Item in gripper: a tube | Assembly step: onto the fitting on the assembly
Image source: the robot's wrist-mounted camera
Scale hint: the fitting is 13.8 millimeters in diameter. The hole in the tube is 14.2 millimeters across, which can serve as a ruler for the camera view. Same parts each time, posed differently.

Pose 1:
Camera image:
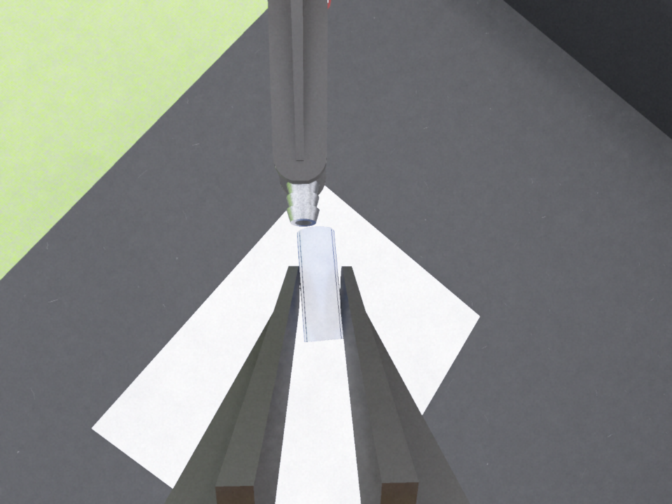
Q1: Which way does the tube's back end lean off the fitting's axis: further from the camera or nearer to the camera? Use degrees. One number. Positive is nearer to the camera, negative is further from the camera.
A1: 1

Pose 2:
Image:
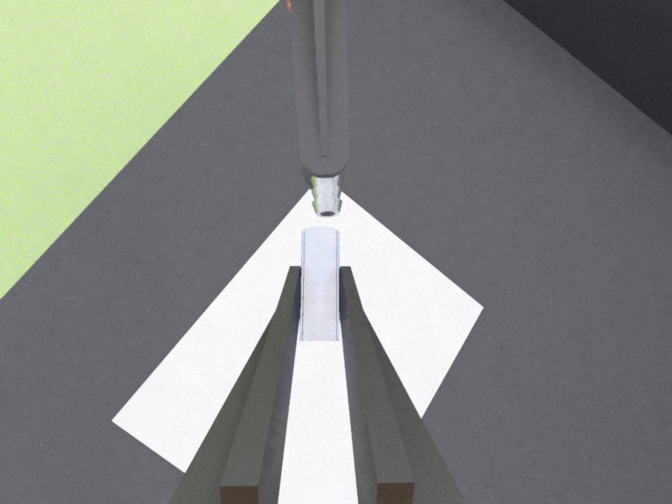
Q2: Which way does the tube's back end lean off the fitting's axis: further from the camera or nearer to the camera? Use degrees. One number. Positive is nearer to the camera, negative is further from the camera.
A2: 0

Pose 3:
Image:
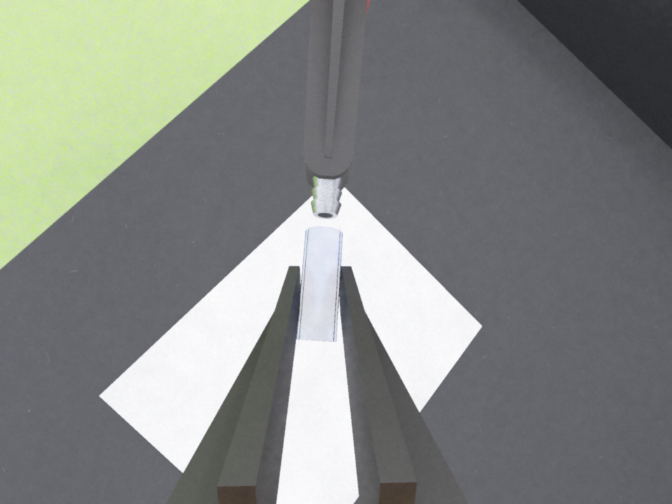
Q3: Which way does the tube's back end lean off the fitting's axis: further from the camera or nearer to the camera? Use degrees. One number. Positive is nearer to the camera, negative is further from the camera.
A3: 0

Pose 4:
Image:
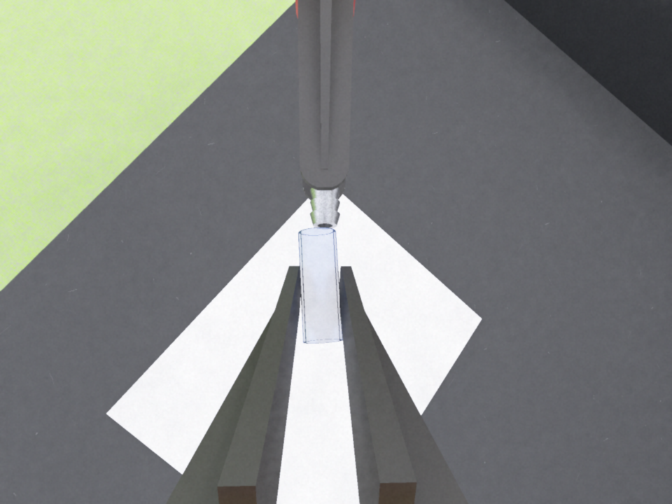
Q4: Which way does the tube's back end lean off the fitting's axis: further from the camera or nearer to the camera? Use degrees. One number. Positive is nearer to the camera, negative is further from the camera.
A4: -4

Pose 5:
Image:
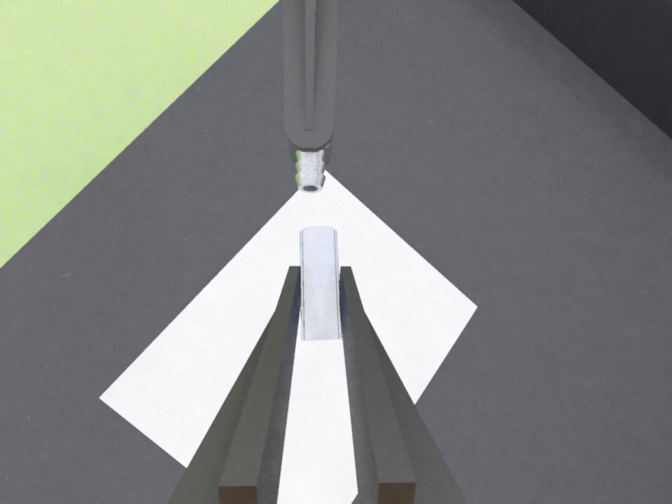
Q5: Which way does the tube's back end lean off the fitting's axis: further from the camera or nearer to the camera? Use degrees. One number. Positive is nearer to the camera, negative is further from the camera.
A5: 3

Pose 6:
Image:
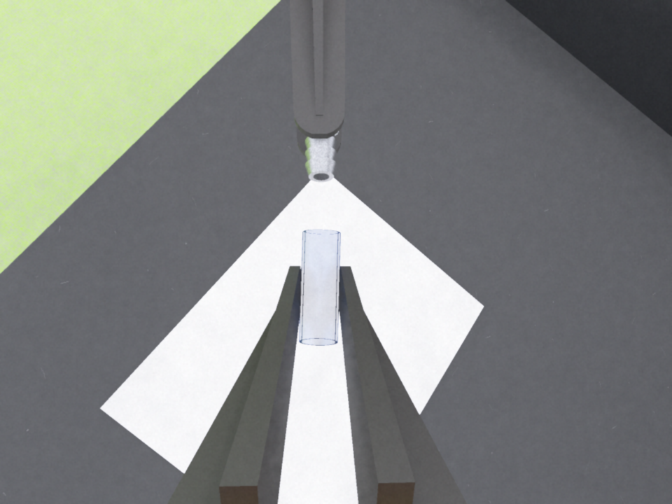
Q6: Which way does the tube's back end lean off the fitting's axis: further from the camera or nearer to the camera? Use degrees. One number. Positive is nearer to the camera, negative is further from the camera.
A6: -10

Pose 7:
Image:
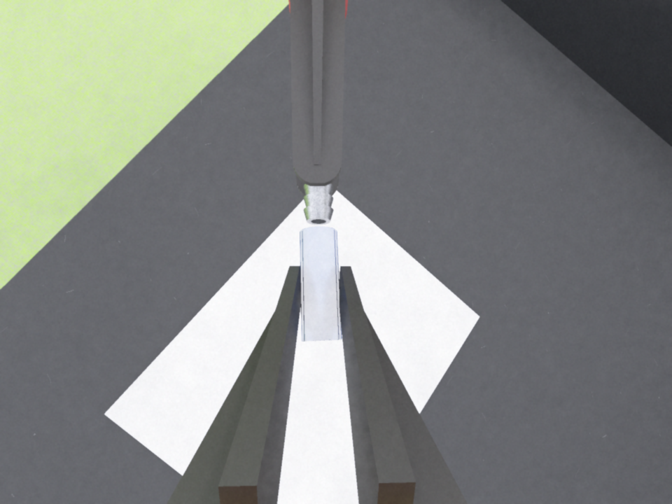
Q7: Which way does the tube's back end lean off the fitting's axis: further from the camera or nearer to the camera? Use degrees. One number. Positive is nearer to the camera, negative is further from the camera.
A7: 1

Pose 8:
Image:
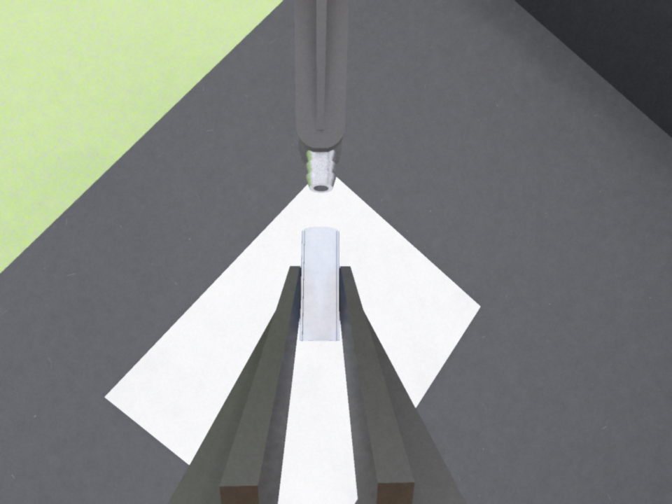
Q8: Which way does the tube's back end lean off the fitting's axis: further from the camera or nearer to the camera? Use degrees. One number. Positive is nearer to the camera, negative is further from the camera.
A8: 0
